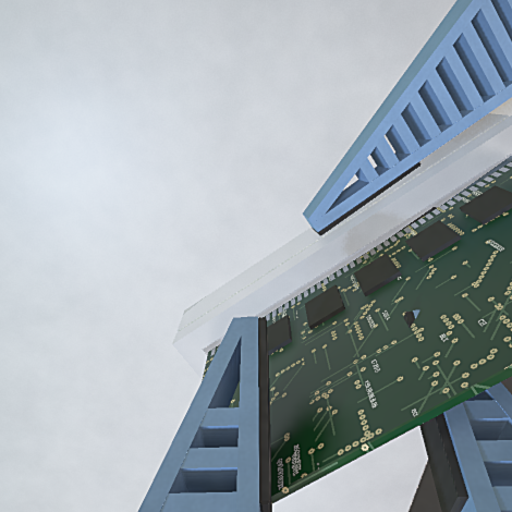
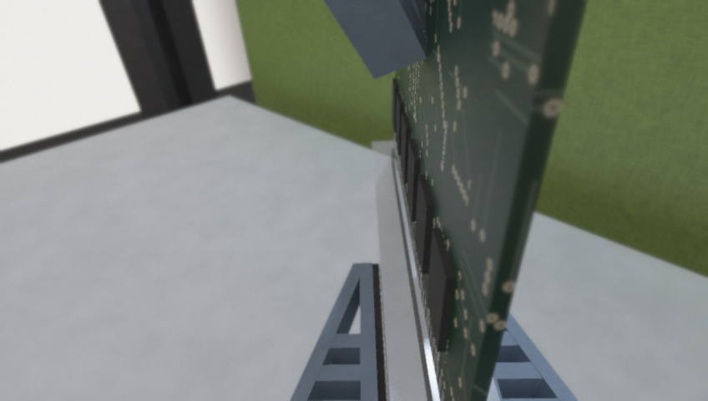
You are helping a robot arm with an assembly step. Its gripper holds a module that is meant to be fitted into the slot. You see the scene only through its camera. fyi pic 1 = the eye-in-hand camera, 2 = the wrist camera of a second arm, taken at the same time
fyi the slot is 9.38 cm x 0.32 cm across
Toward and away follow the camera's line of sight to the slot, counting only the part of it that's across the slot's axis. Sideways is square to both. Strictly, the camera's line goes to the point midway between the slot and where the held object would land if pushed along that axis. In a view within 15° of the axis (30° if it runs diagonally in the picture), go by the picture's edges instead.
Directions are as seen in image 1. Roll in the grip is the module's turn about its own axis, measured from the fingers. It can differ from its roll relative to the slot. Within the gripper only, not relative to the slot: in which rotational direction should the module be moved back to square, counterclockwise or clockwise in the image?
Clockwise
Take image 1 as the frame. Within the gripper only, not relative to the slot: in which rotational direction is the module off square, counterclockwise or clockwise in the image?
Counterclockwise
